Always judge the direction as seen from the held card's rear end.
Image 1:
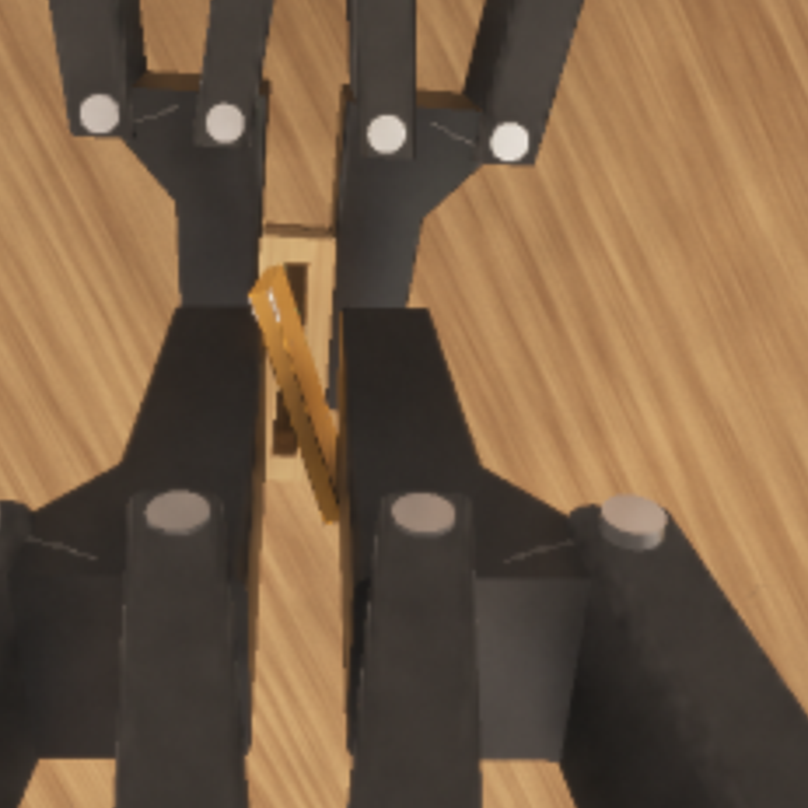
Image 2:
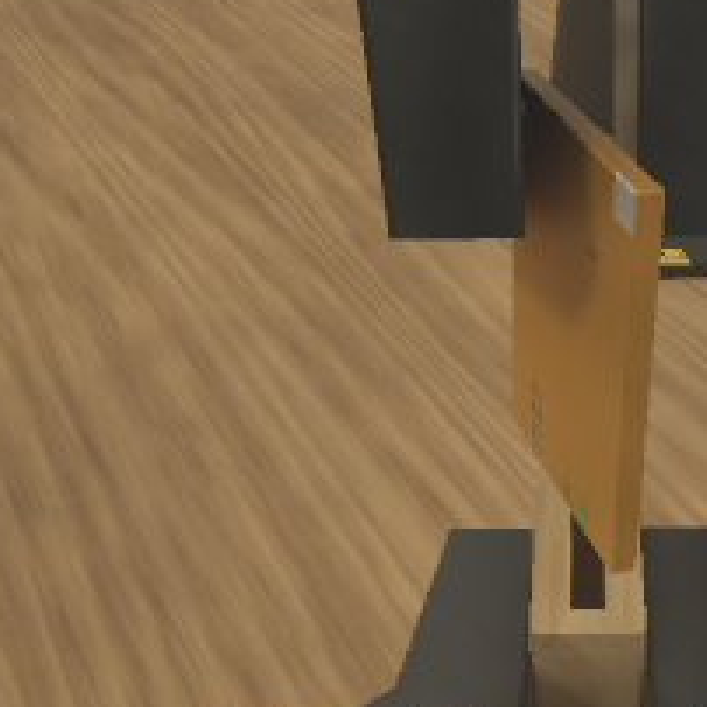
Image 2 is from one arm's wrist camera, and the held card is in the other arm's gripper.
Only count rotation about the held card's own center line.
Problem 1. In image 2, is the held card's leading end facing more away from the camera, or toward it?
away
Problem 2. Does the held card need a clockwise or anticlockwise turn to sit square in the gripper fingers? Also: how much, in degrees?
18° clockwise
